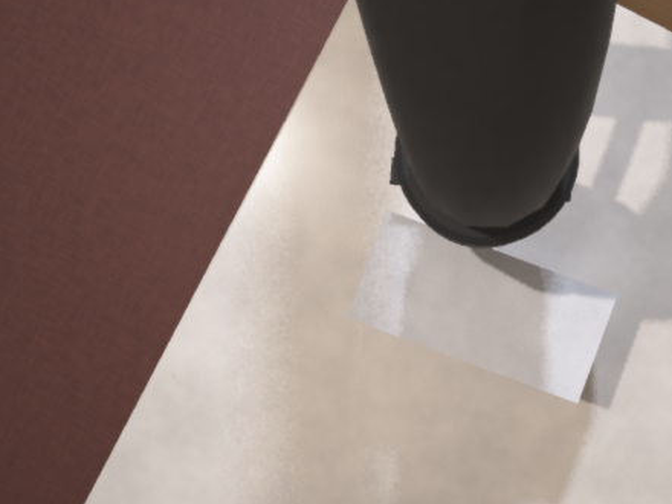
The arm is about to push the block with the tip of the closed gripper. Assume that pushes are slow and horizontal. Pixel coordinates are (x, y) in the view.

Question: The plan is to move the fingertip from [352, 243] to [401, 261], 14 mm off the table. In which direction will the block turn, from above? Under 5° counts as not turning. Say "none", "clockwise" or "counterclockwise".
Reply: none
